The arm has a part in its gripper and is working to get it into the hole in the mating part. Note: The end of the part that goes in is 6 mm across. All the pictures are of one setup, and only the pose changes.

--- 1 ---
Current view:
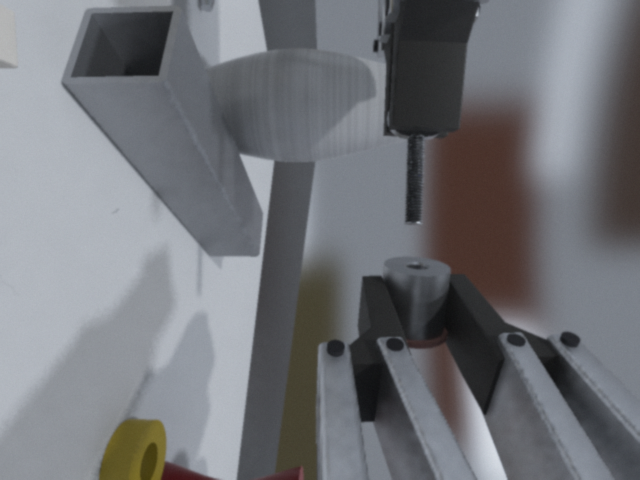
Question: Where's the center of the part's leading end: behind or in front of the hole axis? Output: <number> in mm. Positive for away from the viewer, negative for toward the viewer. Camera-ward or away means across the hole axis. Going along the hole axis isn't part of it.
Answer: 3
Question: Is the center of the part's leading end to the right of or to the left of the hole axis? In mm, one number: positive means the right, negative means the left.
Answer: -2
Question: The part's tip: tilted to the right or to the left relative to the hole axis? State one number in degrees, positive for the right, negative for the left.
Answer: 3
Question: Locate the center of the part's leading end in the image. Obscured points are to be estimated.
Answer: (413, 224)
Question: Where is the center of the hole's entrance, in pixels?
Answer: (416, 265)

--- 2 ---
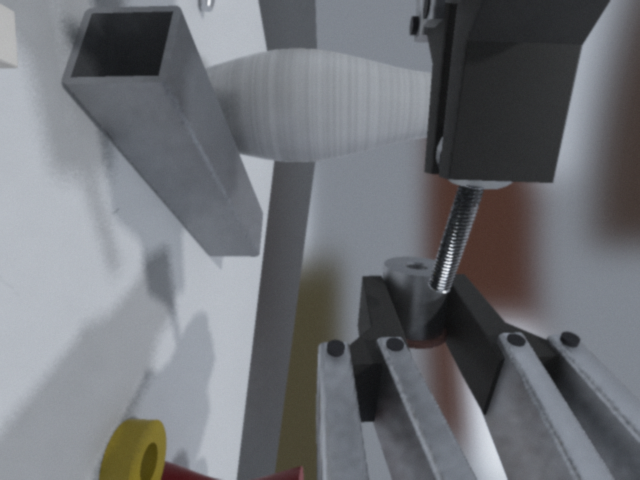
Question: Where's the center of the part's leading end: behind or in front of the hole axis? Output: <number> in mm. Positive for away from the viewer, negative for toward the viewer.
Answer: -26
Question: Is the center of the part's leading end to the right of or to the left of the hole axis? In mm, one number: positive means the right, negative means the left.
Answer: 7
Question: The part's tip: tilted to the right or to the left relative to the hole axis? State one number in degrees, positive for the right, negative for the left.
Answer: -9
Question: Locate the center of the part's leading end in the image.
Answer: (438, 287)
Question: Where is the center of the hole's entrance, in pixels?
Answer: (416, 265)

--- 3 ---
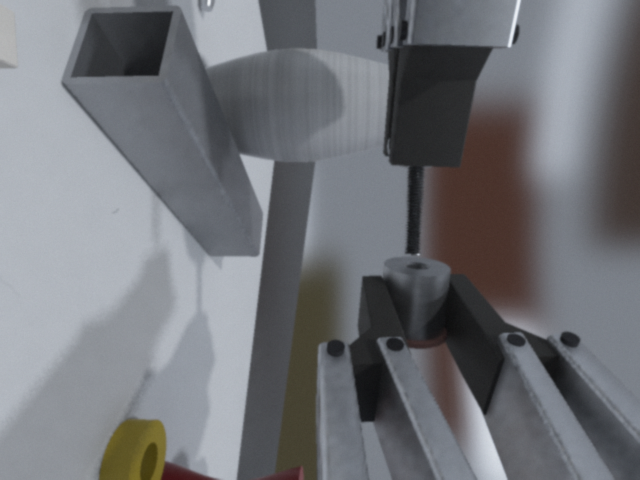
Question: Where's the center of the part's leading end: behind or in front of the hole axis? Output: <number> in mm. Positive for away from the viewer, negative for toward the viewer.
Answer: 1
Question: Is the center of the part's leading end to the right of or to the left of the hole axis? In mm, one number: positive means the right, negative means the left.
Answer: -2
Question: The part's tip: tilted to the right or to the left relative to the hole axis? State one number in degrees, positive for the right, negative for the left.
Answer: 3
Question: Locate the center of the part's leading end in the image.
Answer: (412, 254)
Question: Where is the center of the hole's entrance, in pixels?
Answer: (416, 265)

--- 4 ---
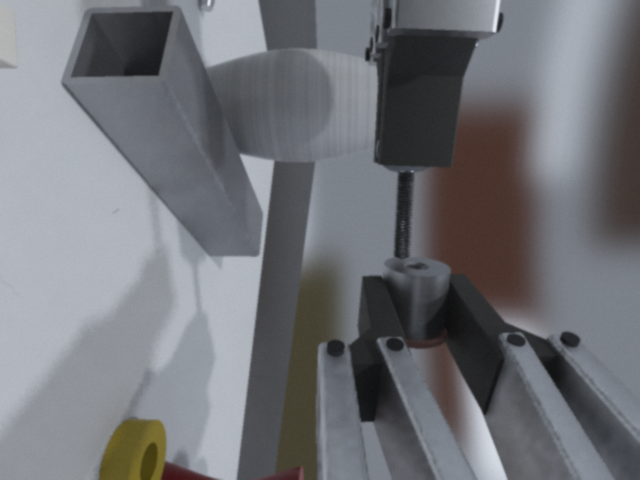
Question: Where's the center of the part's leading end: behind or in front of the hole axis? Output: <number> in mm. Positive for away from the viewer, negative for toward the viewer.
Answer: 4
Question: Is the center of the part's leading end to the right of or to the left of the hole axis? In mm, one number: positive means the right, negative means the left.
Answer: -5
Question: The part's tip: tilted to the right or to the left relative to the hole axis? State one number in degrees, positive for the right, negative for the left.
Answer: 2
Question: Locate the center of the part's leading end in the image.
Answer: (401, 257)
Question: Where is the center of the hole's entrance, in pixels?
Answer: (416, 265)

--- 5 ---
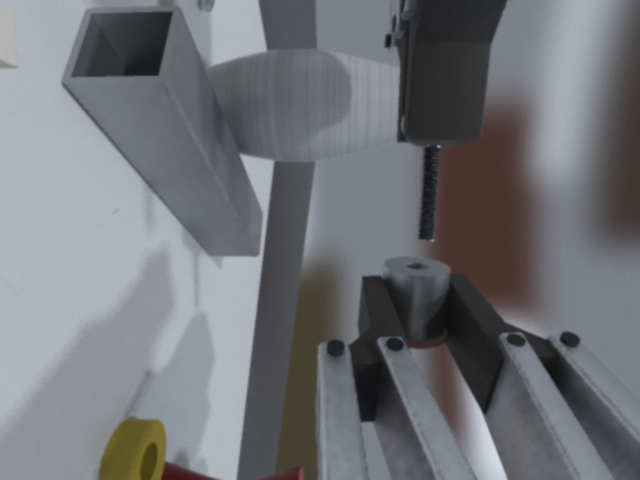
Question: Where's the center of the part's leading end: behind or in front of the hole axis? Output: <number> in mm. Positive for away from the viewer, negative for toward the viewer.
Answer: -2
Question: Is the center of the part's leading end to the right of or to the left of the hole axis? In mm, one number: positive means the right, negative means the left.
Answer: 2
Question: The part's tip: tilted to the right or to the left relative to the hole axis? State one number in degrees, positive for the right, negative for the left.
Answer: 2
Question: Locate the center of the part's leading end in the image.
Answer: (426, 240)
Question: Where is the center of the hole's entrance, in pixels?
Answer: (416, 265)

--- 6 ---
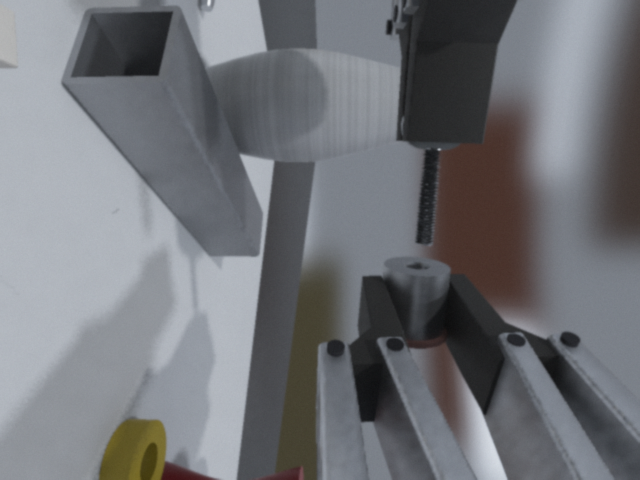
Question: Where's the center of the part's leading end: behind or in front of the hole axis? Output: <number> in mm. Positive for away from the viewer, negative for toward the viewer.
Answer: -4
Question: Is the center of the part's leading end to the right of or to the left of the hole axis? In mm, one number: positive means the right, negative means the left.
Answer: 2
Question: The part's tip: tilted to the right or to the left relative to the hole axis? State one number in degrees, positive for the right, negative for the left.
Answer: 0
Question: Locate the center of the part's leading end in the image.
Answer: (423, 243)
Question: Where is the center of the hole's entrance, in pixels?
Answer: (416, 265)
